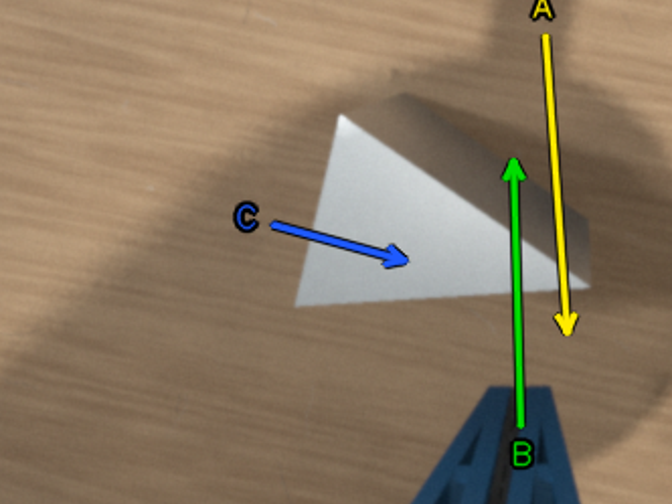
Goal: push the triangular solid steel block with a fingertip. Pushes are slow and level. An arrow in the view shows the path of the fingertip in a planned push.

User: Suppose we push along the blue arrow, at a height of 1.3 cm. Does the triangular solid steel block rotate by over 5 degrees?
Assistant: Yes.
